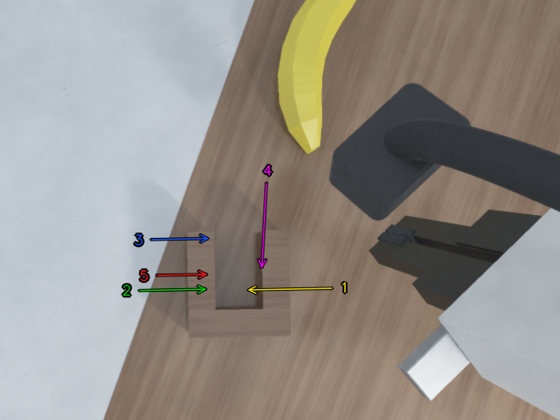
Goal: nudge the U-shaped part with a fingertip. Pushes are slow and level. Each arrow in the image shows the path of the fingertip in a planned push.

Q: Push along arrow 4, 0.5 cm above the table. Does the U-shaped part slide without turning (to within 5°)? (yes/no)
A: no
